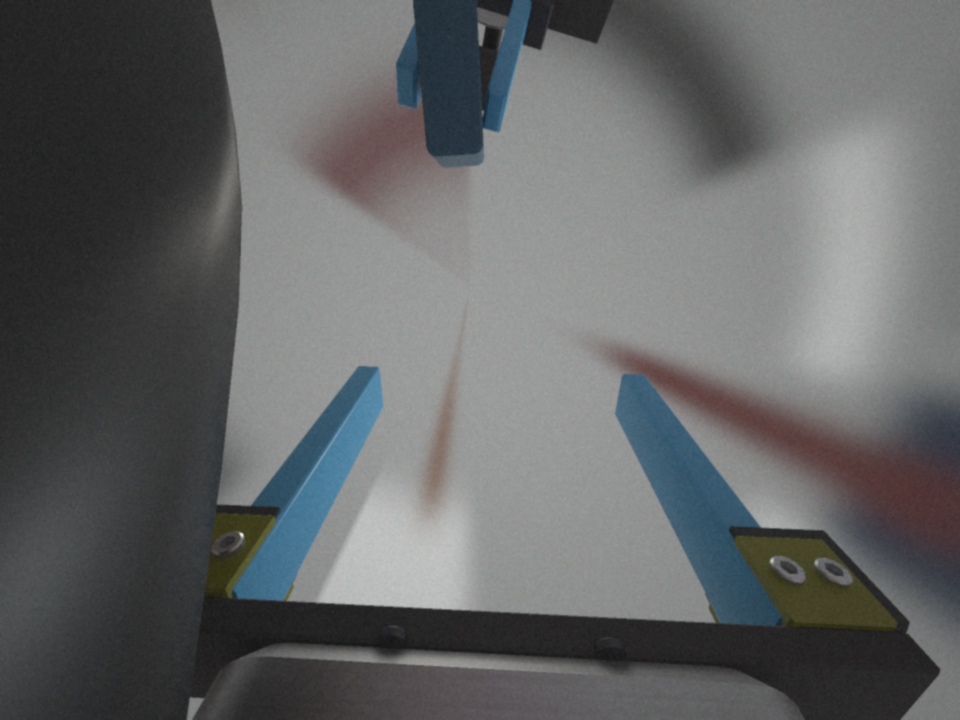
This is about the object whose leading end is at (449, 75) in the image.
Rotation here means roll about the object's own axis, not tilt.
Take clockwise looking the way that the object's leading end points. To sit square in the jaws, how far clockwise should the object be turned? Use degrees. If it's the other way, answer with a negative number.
-17

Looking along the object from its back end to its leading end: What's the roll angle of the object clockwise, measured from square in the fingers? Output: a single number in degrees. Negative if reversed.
17
